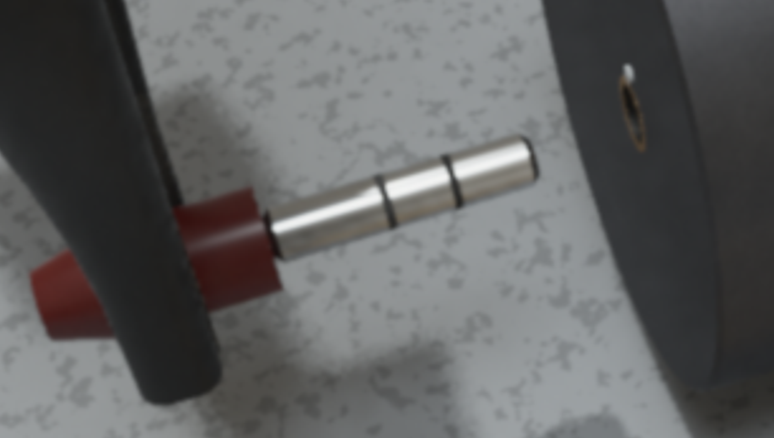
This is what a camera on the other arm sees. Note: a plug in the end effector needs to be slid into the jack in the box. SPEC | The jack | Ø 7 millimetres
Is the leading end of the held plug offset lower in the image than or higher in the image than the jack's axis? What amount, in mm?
lower, 2 mm
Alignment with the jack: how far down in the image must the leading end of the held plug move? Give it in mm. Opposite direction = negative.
-2
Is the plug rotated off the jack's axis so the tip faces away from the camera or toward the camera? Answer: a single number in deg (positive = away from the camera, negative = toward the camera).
0
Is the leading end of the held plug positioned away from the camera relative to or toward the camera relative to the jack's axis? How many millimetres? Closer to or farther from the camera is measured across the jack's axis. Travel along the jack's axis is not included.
away, 3 mm
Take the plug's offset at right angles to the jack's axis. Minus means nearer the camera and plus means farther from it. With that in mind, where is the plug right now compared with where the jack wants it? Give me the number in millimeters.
+3 mm
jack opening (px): (632, 114)
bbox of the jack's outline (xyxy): [622, 83, 642, 144]
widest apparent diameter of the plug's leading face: 40 px
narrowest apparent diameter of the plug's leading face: 5 px
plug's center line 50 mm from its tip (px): (79, 294)
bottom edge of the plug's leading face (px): (539, 176)
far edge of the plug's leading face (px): (530, 157)
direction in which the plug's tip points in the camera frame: [0.93, -0.29, 0.23]
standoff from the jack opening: 11 mm
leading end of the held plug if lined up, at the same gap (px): (533, 140)
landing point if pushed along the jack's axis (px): (631, 131)
